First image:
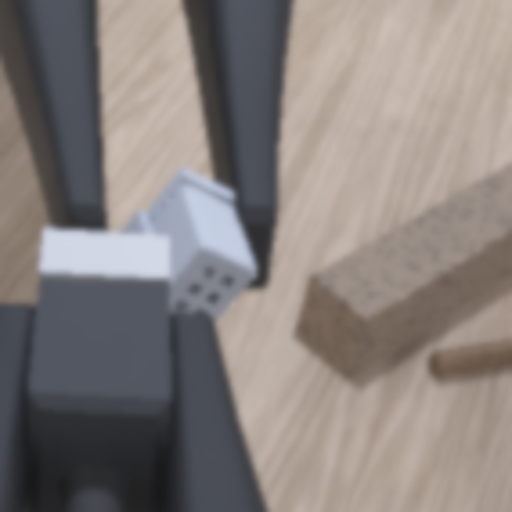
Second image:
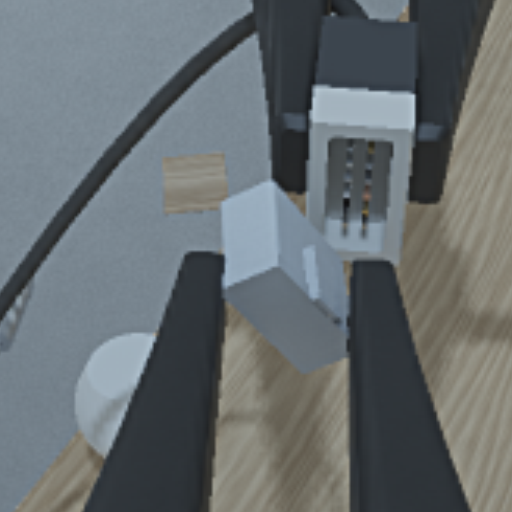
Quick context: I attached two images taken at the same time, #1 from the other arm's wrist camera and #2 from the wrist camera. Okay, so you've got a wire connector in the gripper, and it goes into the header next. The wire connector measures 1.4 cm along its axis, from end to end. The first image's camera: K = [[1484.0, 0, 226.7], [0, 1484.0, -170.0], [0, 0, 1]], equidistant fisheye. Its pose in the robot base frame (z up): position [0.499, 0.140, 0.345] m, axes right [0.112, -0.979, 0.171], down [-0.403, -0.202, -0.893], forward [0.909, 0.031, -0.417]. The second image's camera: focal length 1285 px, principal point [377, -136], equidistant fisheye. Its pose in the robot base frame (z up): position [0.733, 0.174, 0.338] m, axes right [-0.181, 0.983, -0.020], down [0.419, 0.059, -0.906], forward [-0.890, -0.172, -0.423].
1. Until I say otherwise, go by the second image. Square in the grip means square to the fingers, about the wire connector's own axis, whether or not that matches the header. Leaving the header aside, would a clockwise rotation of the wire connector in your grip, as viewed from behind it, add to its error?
No

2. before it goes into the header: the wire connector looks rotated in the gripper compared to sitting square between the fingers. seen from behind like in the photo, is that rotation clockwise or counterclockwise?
counterclockwise

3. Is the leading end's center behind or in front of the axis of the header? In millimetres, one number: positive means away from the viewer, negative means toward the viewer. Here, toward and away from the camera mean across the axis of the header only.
+4

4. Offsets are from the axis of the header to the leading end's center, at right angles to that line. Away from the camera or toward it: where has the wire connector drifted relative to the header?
Away from it

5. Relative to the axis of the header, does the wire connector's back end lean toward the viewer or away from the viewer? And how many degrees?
away, 5°

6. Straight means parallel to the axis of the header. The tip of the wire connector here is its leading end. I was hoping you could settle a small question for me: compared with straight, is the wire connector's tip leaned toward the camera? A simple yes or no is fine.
Yes

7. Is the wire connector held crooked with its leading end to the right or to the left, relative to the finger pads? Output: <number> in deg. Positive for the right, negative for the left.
-6

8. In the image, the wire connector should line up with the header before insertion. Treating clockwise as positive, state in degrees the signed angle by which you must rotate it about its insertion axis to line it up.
+32°

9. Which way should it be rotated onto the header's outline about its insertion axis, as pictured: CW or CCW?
CW

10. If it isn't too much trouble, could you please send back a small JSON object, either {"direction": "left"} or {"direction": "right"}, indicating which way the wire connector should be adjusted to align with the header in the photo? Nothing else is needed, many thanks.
{"direction": "right"}

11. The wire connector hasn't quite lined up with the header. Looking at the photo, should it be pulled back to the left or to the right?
It should be pulled back to the right.

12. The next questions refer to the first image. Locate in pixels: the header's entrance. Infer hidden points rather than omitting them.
[102, 313]

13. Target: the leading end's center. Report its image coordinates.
[184, 318]

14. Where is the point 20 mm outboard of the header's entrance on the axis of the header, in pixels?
[108, 195]

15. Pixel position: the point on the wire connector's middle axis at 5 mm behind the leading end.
[176, 290]

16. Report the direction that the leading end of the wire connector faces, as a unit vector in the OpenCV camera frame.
[0.21, 0.34, -0.92]

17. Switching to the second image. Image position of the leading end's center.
[282, 231]

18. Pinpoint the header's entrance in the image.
[356, 196]

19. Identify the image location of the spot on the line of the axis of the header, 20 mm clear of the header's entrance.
[348, 312]

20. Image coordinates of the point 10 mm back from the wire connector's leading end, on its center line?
[288, 293]

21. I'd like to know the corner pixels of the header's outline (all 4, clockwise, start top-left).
[328, 136], [394, 141], [383, 253], [321, 248]

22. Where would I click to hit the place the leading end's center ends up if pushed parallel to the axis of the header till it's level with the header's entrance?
[285, 212]

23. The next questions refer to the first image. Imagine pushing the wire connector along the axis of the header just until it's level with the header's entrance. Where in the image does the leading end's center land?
[184, 341]

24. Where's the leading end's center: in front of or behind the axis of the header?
behind

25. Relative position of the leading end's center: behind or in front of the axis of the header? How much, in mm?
behind, 4 mm
